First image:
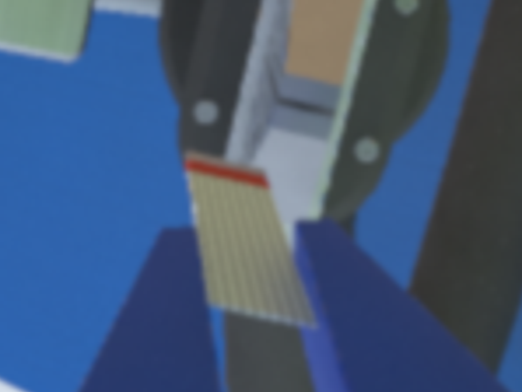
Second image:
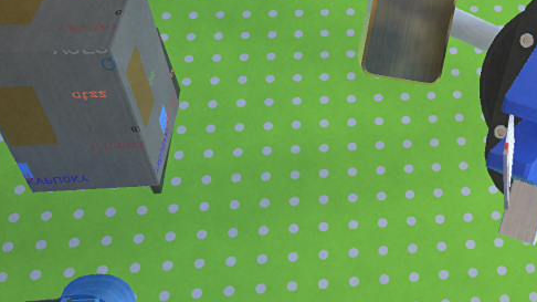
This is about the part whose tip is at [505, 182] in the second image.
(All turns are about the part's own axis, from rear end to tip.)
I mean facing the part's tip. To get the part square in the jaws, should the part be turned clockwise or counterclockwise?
Clockwise

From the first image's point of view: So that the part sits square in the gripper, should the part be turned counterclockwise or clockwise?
Counterclockwise
